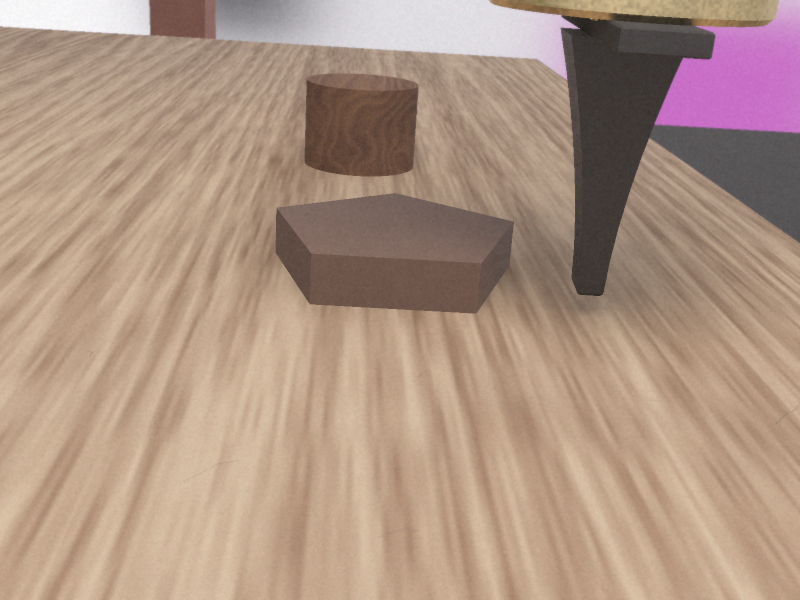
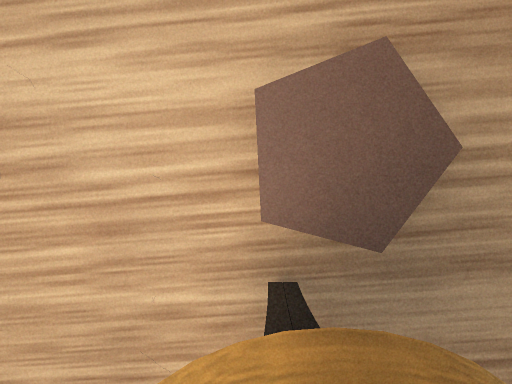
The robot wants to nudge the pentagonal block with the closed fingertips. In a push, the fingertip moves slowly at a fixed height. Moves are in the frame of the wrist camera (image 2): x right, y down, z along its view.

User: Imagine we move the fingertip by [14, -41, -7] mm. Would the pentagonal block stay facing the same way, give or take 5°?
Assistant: Yes

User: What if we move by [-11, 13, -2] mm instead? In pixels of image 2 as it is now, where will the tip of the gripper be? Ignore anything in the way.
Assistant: [257, 319]
